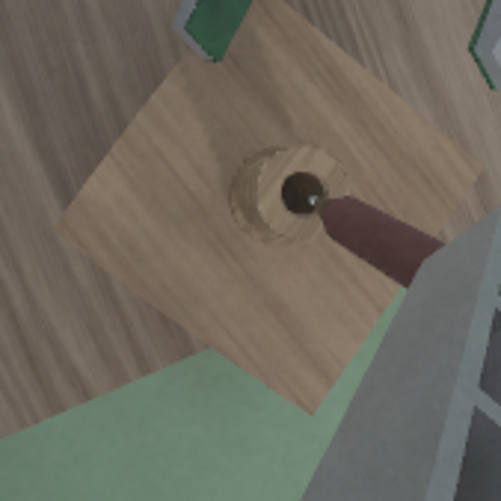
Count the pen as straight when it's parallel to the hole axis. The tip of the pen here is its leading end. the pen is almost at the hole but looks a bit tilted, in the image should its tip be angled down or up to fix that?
its tip should be angled down.
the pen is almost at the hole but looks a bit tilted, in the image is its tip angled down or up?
its tip is angled up.
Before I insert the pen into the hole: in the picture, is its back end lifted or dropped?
Dropped
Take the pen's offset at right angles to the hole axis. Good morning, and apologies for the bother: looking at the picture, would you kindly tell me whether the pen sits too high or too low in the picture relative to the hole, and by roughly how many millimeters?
Too low, by 1.6 mm
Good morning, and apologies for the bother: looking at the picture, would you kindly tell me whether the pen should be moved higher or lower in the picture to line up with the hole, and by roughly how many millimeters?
Higher, by 1.6 mm
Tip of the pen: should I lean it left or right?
Right.
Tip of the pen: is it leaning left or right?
Left.
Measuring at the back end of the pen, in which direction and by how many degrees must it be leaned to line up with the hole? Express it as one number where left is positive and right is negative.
+7°
